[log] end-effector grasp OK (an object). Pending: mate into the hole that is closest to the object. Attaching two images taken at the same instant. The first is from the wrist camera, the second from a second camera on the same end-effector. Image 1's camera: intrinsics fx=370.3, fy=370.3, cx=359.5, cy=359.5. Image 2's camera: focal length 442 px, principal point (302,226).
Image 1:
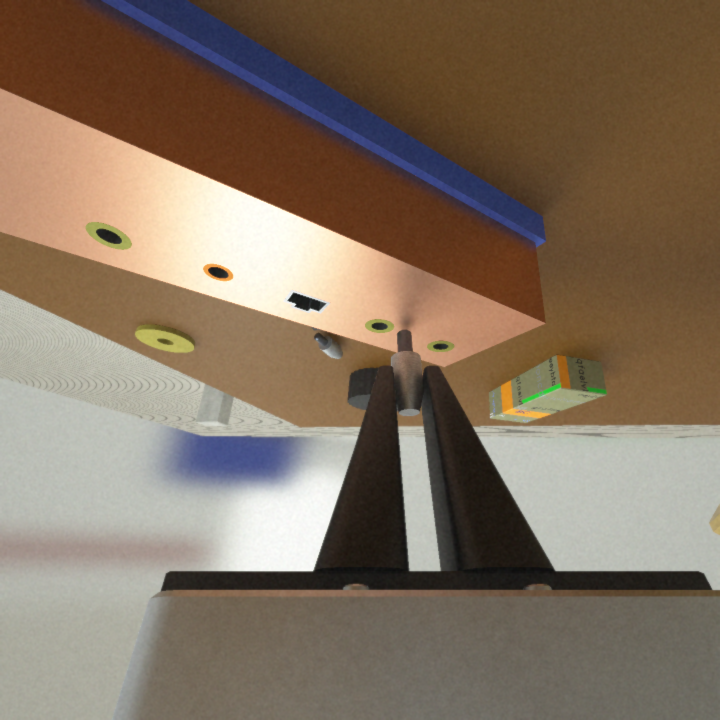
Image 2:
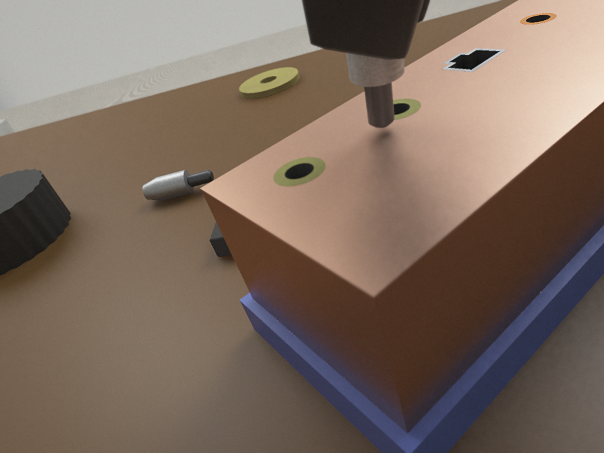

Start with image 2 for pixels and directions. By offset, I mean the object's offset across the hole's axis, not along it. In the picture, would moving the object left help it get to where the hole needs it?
No
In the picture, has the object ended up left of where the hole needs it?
Yes
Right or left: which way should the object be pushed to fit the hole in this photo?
It should be pushed to the right.
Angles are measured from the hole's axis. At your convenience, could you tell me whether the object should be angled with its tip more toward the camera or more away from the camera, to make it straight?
Toward
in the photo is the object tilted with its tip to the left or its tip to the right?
left
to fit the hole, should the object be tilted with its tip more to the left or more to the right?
right
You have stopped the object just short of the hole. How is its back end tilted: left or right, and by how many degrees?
Right, 4°
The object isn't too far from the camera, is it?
No, it isn't.
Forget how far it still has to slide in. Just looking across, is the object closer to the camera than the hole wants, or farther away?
closer
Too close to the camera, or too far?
Too close.
